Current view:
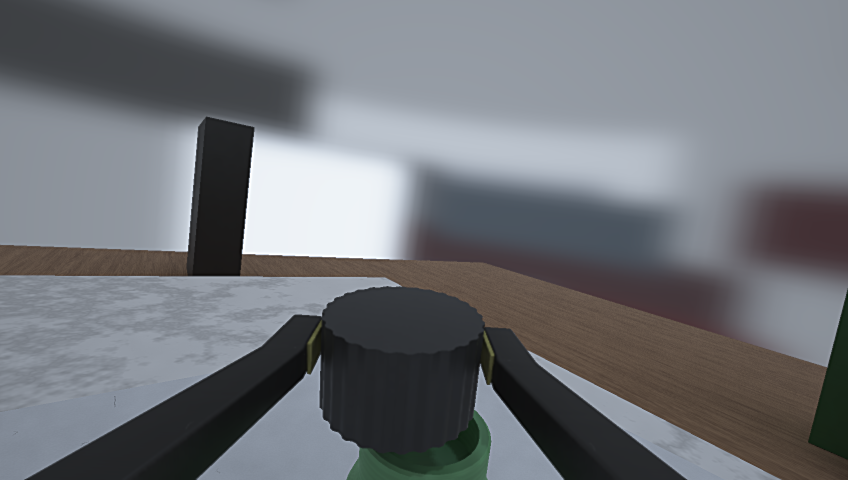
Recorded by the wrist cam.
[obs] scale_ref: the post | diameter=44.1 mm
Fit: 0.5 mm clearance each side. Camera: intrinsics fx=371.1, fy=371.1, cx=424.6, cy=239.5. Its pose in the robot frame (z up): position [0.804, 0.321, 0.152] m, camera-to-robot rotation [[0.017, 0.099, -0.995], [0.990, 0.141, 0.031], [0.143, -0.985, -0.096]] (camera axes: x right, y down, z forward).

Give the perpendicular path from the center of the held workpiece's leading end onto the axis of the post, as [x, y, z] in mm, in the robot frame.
[-0.1, 10.5, 0.5]
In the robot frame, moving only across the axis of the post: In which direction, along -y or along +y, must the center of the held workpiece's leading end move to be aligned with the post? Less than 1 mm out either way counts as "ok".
+y
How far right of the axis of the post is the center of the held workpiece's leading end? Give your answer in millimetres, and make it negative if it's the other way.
-10.5
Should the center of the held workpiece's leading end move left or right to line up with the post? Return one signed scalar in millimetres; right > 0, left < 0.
10.5
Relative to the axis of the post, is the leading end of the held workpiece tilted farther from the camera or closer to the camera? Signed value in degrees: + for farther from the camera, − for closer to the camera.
2
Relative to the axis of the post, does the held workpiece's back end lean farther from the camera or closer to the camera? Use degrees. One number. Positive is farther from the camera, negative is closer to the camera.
-2
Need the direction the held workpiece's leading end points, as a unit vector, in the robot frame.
[-0.11, 0.06, -0.99]
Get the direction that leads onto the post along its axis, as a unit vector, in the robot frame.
[-0.08, 0.05, -1.00]
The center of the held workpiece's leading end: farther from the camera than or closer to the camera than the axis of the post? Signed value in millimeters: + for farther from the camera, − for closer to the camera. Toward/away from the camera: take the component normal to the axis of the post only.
-0.6
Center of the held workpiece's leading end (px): (398, 395)
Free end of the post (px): (426, 425)
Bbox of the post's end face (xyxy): [364, 389, 488, 474]
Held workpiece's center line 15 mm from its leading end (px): (401, 354)
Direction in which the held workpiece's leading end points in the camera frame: [-0.08, 0.97, 0.21]
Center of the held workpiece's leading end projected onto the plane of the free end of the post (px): (395, 422)
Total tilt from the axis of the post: 2 deg
